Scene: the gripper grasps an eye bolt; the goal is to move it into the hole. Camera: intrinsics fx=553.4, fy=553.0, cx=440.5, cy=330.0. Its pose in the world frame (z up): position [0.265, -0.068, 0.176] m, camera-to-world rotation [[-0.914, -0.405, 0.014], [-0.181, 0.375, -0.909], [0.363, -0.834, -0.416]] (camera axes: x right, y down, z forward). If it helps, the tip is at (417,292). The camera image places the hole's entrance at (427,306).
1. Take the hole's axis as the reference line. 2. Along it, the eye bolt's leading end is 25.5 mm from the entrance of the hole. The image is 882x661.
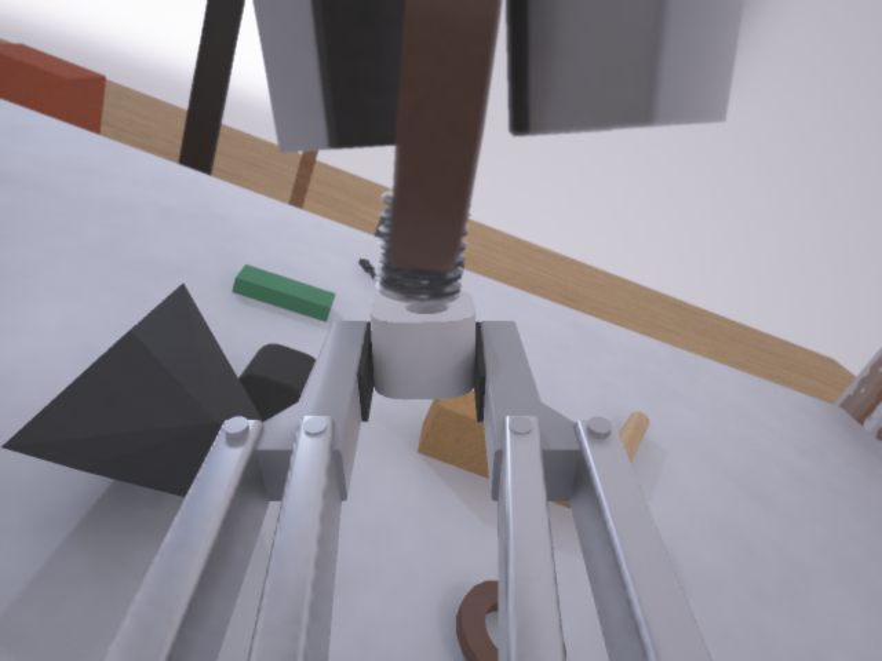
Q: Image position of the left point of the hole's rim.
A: (405,306)
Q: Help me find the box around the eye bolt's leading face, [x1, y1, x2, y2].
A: [375, 280, 459, 305]
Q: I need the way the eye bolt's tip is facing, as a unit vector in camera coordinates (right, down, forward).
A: [-0.11, 0.93, 0.35]
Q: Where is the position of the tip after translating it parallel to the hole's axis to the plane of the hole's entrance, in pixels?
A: (422,478)
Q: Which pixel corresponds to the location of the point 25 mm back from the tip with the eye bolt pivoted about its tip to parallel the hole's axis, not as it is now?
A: (412,45)
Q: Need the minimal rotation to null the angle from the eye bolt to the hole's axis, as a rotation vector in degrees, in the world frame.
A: [-2, 6, 1]
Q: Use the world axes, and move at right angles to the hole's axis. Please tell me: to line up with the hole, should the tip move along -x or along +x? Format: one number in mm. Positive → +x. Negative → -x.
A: 12.0
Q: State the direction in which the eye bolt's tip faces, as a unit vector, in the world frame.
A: [-0.27, 0.05, -0.96]
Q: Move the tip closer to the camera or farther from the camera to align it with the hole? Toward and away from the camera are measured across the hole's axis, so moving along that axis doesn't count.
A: Farther
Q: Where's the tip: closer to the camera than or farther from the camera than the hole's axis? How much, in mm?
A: Closer, 68.8 mm
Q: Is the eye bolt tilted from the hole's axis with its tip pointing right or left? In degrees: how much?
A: Left, 7°
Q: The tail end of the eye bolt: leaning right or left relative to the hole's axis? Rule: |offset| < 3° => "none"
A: Right
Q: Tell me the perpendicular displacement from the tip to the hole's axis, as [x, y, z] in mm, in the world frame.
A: [12.0, -67.5, -5.9]
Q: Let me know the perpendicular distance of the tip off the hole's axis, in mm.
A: 68.9 mm
